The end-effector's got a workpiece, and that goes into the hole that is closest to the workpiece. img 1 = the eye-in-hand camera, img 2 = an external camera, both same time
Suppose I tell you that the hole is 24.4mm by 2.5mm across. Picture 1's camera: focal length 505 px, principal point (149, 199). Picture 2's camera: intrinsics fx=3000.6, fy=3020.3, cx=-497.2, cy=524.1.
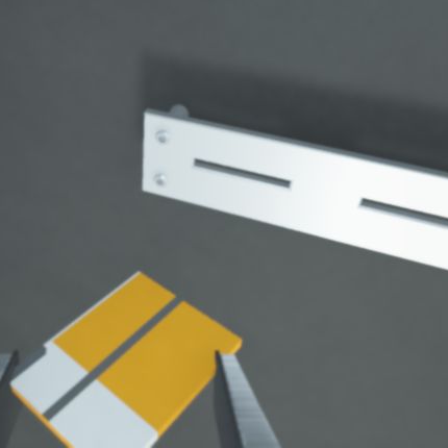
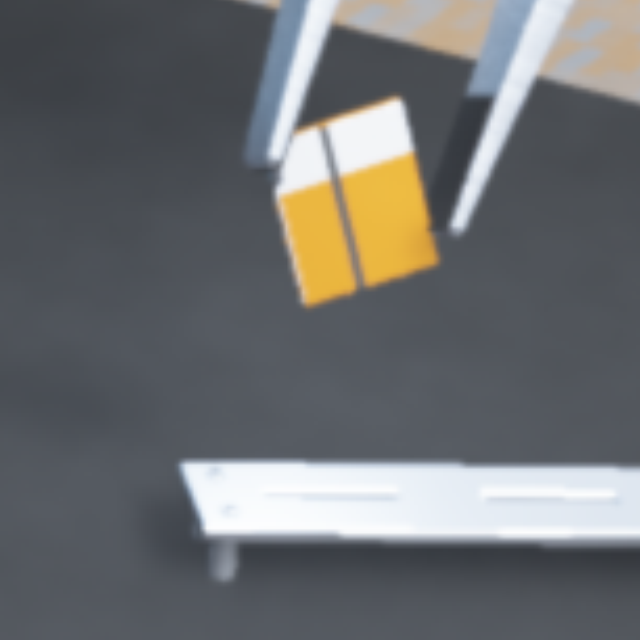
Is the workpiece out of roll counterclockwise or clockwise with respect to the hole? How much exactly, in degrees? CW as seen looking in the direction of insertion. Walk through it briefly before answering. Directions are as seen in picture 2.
Across its leading end, its midline runs from (303, 304) to (436, 261)
Matched to the hole, that would run from (303, 304) to (436, 262)
So it's rolled about 1° counterclockwise
=> 1° counterclockwise
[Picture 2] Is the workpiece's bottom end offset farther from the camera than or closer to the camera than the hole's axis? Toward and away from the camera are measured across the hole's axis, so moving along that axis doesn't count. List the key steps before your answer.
Picture 2: leading end at (369, 283), hole at (330, 493)
Picture 1: leading end at (187, 306), hole at (240, 174)
Let g be the gap along the axis, d the offset away from picture 2's camera, and s the offset to the right in picture 2
s ≈ 0.3 mm
In picture 2 it looks 37.6 mm out along the axis: 0.88 g + 0.48 d = 37.6
In picture 1 it looks 26.4 mm out along the axis: 0.59 g - 0.8 d + 0.12 s = 26.4
Solving: g = 43.3 mm, d = -1.0 mm
=> Closer
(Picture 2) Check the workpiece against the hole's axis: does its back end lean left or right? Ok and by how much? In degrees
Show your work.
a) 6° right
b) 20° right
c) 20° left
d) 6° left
Leading end at (369, 283)
30 mm back along its center line: (333, 132)
If it were straight, that would be at (398, 125)
The difference has a component of 62.4 px left
At about 5.99 px/mm, that's 62.4 / 5.99 = 10.4 mm
Its back end leans asin(10.4 / 30) = 20° that way, so its leading end points right
=> c
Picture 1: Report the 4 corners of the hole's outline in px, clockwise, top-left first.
(193, 158), (290, 181), (288, 190), (192, 167)
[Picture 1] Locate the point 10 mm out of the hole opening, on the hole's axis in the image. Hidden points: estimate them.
(230, 197)
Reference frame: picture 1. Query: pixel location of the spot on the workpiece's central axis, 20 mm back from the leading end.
(111, 376)
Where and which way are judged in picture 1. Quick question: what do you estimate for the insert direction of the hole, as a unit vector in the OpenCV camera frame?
[0.35, -0.59, 0.73]
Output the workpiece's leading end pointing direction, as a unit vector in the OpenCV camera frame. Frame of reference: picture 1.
[0.66, -0.43, 0.61]
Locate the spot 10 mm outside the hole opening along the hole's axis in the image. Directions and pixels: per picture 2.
(339, 445)
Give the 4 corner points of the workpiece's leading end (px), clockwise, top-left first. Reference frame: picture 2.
(302, 302), (434, 259), (438, 263), (305, 307)
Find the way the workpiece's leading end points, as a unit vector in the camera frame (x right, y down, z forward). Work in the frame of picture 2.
[0.34, 0.83, 0.45]
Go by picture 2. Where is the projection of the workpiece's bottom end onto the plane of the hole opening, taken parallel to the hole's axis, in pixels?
(331, 496)
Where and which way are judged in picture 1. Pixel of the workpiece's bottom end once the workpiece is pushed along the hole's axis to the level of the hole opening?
(239, 177)
